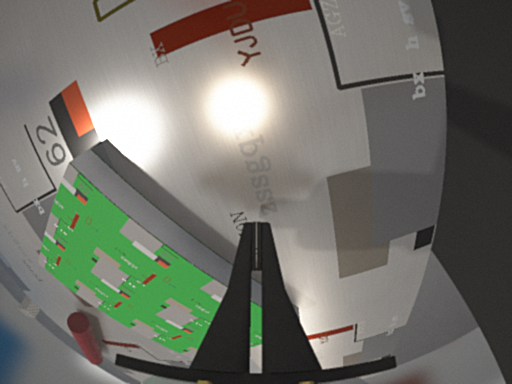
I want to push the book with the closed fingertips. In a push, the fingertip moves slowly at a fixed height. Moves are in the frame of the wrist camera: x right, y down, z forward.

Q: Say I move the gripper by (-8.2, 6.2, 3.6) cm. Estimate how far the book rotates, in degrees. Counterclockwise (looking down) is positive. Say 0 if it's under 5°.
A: 0
